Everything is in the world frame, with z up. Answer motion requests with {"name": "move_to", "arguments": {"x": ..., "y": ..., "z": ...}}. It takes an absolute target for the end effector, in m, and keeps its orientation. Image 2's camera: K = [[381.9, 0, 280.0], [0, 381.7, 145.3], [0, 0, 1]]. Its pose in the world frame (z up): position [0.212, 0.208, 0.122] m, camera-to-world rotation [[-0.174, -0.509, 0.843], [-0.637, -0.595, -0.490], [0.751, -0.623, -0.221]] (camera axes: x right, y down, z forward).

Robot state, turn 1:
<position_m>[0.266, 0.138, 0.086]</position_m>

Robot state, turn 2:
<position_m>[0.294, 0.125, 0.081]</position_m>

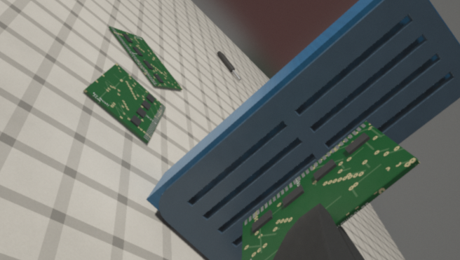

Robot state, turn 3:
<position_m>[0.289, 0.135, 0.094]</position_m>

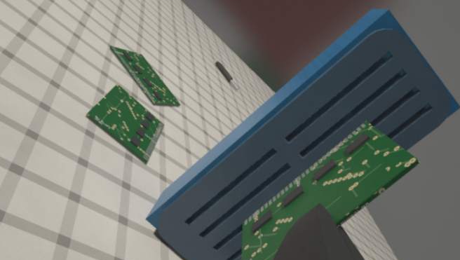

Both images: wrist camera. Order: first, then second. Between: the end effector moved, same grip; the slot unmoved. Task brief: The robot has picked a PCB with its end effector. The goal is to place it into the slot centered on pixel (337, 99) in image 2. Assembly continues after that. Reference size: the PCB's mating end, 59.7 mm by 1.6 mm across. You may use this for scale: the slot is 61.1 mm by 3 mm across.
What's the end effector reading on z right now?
0.094 m
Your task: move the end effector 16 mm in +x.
{"name": "move_to", "arguments": {"x": 0.305, "y": 0.135, "z": 0.094}}
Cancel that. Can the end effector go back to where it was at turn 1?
{"name": "move_to", "arguments": {"x": 0.266, "y": 0.138, "z": 0.086}}
